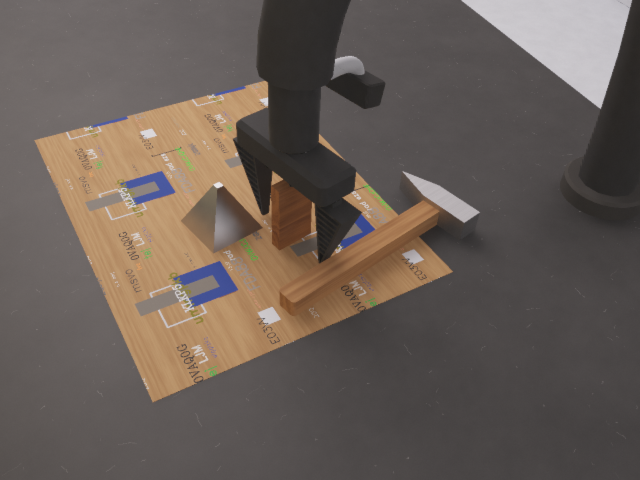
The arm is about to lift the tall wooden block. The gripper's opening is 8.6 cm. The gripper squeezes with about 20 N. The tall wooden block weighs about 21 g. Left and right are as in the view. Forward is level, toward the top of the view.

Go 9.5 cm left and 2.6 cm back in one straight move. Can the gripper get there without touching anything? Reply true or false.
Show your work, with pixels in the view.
Path of the gripper's tip: (292, 236) to (192, 252)
Height above the table: 0.3 cm to 0.3 cm
After 1.2 cm, a finger hits the steel pyramid at (250, 216).
Answer: false
